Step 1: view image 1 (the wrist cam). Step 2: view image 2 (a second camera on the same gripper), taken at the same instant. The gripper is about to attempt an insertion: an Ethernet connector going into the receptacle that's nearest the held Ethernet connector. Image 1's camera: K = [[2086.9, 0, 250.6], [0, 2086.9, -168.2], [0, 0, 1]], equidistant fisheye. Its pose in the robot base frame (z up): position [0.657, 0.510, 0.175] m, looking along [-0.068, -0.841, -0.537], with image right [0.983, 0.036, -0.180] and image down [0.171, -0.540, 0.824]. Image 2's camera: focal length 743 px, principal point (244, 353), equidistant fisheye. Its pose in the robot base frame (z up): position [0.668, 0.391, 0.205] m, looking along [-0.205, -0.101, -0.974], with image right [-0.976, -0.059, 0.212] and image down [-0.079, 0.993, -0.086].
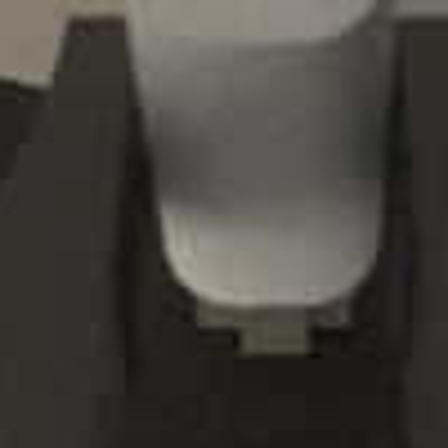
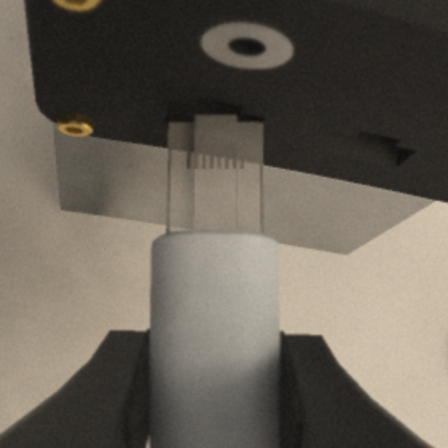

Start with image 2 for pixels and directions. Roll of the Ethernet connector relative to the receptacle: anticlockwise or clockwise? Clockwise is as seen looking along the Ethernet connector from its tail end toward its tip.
anticlockwise

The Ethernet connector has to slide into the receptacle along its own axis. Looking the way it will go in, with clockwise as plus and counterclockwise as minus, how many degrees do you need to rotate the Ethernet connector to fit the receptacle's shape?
+10.0°
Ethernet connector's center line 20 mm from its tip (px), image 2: (214, 283)
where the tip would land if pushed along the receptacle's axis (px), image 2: (217, 117)
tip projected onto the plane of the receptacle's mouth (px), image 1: (272, 297)

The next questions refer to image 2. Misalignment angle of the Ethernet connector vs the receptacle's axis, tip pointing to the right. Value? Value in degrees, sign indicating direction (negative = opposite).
-6.5
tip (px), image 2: (215, 131)
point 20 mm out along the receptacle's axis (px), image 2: (193, 267)
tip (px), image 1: (275, 289)
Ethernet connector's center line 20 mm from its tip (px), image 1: (270, 191)

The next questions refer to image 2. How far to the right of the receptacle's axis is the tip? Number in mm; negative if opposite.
0.5
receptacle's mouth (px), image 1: (280, 284)
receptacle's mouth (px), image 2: (213, 120)

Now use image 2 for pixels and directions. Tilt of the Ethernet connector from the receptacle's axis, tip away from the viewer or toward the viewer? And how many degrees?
0.1 deg toward
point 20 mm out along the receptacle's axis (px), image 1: (307, 190)

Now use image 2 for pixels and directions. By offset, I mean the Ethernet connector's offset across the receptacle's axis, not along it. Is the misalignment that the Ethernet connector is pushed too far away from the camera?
No

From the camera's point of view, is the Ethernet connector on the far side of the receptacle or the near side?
The near side
